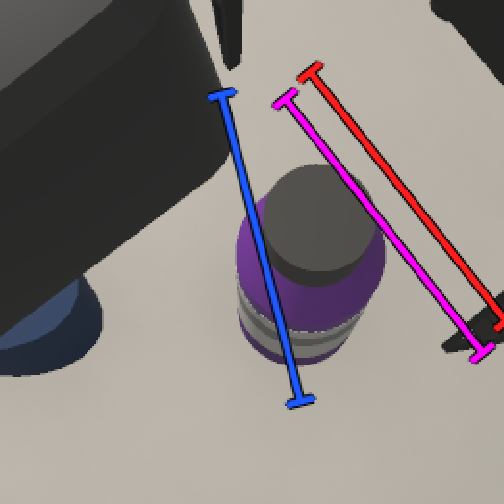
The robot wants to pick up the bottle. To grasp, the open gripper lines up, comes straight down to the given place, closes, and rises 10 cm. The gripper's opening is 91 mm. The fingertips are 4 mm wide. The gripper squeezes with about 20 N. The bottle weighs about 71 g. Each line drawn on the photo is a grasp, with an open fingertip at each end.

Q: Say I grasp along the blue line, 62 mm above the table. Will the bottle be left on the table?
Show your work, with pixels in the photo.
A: Open fingertips: (221, 94) and (300, 401)
Way in: clear.
The fingers overlap it by 23 mm from their tips.
They meet a corner or a slope.
That's too steep for friction to hold.
Answer: Yes.
